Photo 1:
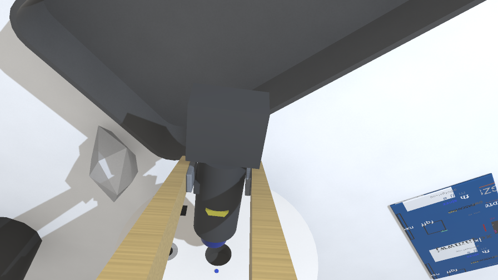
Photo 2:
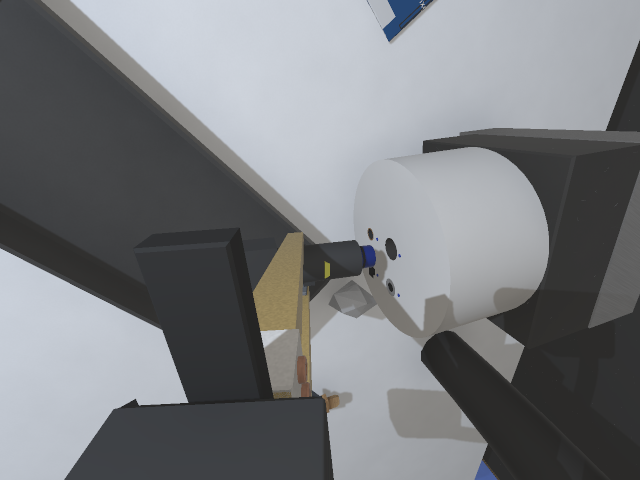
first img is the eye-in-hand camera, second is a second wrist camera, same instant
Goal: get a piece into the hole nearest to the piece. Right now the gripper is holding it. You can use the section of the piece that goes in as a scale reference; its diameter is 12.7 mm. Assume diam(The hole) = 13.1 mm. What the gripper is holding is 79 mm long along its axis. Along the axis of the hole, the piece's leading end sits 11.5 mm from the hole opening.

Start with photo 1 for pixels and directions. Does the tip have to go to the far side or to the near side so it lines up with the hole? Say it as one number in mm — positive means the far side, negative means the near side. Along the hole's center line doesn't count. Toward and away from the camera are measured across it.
-1.8

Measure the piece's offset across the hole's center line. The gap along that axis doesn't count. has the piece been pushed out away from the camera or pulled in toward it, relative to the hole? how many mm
pushed out away from the camera, 1.8 mm

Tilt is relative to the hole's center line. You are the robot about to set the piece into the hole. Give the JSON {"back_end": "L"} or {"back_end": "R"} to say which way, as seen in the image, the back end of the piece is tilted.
{"back_end": "R"}

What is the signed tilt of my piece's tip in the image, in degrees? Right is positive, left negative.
-5°

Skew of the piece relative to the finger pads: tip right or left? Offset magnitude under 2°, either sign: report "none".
left

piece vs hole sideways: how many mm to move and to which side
2.2 mm, right

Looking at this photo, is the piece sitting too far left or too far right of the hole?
It's sitting too far left.

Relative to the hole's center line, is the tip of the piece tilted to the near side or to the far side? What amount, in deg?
4° to the near side

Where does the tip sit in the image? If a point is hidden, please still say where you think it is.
[213, 237]

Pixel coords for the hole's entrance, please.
[218, 254]

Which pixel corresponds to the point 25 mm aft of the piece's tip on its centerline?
[218, 201]

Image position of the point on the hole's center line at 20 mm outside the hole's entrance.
[218, 230]

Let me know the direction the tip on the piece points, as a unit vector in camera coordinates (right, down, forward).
[-0.13, 0.79, 0.61]

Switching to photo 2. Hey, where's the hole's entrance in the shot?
[390, 249]

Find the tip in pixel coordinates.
[371, 255]

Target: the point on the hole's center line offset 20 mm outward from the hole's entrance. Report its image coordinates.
[358, 256]

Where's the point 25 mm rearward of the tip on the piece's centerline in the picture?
[329, 260]

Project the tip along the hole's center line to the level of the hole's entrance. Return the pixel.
[389, 251]

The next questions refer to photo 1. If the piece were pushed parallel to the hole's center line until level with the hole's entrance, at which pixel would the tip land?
[213, 250]
